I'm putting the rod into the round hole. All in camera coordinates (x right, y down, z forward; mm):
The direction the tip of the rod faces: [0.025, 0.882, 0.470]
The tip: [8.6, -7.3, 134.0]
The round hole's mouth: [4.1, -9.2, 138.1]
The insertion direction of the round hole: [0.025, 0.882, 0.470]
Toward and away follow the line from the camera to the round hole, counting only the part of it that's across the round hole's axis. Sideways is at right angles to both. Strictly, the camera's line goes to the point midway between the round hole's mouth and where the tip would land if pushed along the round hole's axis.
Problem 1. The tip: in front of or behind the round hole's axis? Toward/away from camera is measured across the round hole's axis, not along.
in front
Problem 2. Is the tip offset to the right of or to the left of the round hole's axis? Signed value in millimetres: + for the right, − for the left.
+4.7
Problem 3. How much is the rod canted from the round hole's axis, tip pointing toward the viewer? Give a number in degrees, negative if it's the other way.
0.0
